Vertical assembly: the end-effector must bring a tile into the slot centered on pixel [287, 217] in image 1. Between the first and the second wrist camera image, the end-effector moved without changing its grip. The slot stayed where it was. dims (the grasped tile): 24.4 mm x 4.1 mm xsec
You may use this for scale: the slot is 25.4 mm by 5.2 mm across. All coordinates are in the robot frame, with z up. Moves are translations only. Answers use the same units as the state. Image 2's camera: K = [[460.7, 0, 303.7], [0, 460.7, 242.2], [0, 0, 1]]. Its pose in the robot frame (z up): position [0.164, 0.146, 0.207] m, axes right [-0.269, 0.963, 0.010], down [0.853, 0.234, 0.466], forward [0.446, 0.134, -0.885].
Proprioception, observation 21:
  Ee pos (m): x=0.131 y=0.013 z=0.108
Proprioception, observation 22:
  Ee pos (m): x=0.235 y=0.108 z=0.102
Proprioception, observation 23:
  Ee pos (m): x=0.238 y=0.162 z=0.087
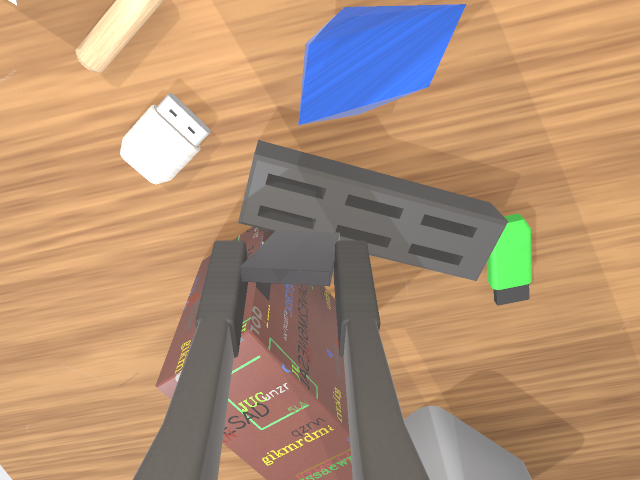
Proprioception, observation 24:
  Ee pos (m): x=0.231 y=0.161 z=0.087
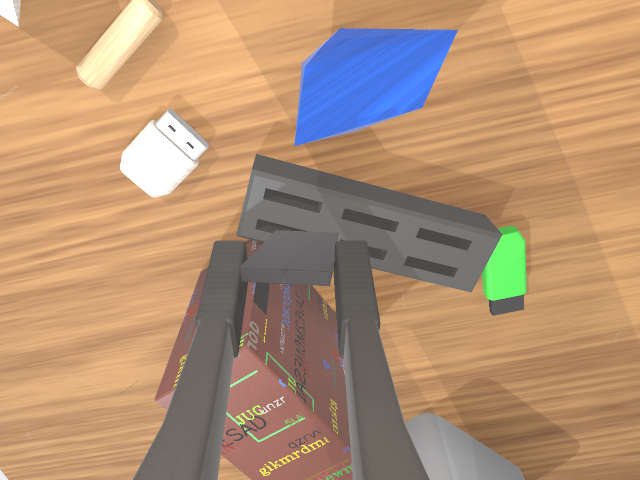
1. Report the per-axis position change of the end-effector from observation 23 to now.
x=-0.007 y=-0.001 z=0.000

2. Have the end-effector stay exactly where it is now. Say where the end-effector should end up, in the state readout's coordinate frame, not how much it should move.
x=0.231 y=0.161 z=0.087
